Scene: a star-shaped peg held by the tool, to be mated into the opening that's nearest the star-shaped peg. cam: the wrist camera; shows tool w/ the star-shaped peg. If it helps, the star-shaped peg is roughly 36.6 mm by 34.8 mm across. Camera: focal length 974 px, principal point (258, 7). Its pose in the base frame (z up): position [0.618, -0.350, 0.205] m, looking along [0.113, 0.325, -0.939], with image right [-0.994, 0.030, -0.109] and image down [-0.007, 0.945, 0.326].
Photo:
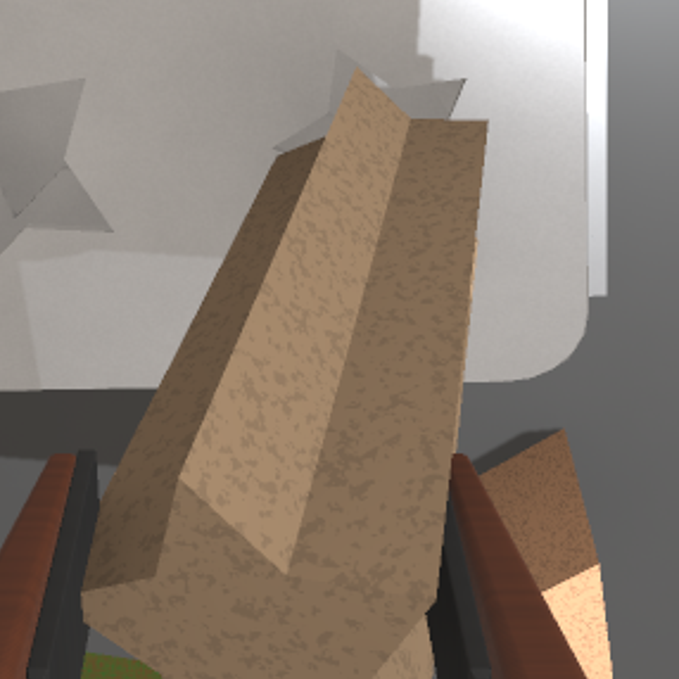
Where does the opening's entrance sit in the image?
(379, 142)
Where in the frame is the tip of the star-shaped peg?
(388, 170)
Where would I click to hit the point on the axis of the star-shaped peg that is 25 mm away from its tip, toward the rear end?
(363, 255)
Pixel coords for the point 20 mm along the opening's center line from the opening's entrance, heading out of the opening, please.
(380, 200)
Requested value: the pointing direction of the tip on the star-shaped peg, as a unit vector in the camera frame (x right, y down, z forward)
[0.26, -0.34, 0.90]
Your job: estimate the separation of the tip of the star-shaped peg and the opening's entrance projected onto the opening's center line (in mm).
10.2 mm
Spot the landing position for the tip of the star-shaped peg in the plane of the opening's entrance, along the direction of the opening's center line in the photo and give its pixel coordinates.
(387, 142)
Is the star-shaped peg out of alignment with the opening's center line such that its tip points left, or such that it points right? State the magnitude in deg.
right, 9°
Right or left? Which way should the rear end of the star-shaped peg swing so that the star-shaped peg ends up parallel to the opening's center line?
right
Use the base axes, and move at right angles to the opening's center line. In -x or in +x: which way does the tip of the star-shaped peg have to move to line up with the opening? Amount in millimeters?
+x, 1.3 mm
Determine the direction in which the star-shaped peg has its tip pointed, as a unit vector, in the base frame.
[-0.16, -0.02, -0.99]
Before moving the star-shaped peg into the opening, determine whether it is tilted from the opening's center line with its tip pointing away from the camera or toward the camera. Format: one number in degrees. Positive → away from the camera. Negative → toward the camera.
-1
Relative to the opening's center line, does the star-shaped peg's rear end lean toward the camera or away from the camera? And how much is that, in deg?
away, 1°
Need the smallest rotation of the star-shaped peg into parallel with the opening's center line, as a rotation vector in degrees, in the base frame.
[1, -9, 0]
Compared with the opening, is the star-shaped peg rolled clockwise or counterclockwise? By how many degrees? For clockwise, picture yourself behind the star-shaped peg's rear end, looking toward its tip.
clockwise, 6°
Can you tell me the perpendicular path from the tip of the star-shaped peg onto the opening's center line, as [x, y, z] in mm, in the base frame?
[1.3, 0.1, 0.0]
